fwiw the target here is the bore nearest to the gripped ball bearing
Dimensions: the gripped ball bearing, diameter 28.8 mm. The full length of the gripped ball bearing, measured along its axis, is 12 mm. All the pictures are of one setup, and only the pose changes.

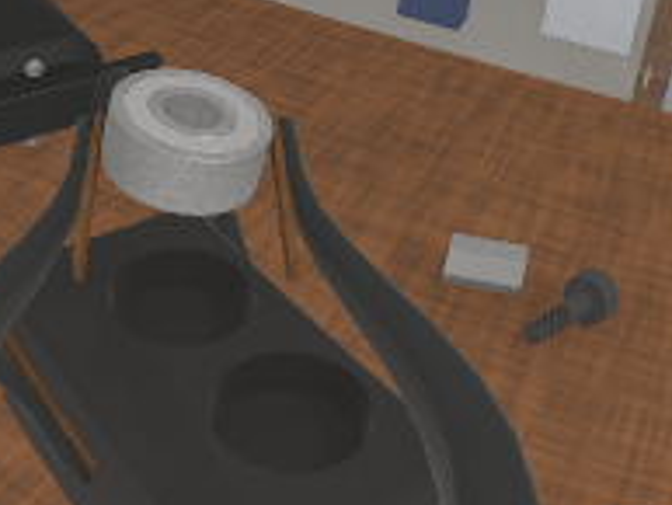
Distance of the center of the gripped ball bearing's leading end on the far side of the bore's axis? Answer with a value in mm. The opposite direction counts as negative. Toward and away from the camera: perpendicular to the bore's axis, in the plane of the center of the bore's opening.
-1

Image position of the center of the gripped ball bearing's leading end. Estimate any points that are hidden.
(179, 164)

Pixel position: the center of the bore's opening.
(181, 294)

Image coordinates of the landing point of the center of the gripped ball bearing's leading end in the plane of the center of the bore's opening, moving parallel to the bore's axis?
(172, 297)

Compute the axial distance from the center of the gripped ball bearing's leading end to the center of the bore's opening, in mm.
34

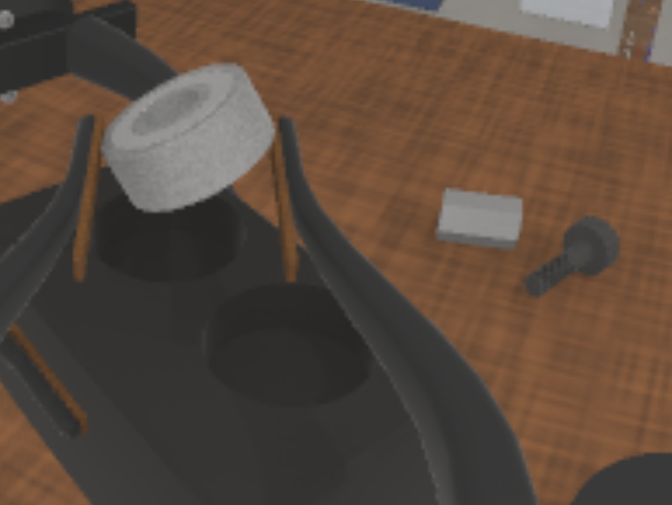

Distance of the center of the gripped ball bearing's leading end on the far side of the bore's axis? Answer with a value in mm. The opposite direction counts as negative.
-1

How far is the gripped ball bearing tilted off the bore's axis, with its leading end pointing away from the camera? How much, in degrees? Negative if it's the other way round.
-9.1

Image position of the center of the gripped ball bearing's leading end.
(201, 161)

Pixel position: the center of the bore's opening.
(167, 231)

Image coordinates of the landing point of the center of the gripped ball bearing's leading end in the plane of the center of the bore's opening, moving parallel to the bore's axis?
(200, 233)

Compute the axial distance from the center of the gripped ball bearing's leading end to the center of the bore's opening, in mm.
17

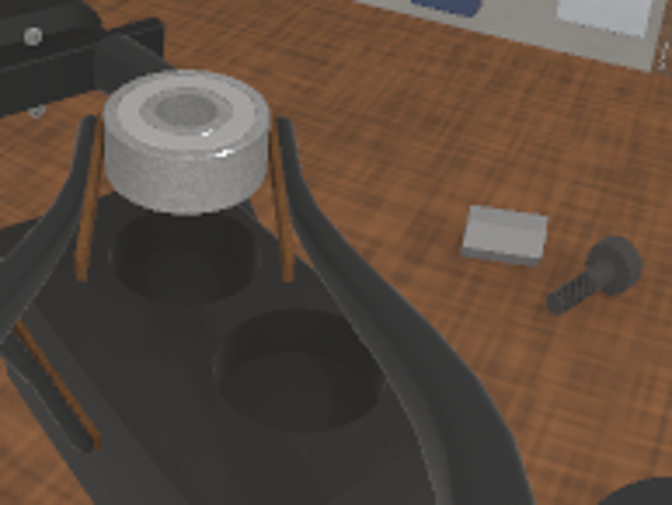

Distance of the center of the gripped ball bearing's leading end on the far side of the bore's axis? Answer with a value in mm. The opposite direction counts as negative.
0

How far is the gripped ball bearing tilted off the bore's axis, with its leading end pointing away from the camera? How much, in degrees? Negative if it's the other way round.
0.0

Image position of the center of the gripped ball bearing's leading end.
(186, 164)

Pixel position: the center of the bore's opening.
(185, 253)

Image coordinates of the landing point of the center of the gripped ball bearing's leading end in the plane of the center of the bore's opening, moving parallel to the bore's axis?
(185, 253)

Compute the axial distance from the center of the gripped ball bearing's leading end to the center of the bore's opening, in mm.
22

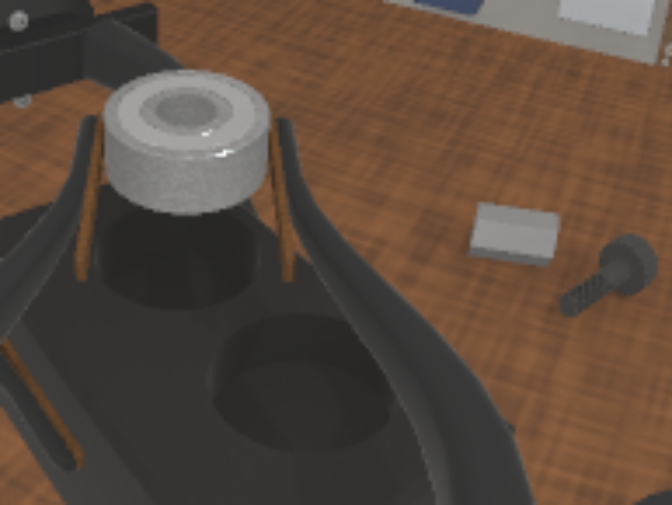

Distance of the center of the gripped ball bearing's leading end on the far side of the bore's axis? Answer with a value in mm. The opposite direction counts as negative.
+12

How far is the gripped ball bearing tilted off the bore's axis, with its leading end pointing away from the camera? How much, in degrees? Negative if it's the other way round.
0.0

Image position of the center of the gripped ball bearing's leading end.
(186, 164)

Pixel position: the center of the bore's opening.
(177, 253)

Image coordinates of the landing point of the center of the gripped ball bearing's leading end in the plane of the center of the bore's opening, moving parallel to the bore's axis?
(185, 210)

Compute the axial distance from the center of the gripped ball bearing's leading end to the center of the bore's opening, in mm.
11
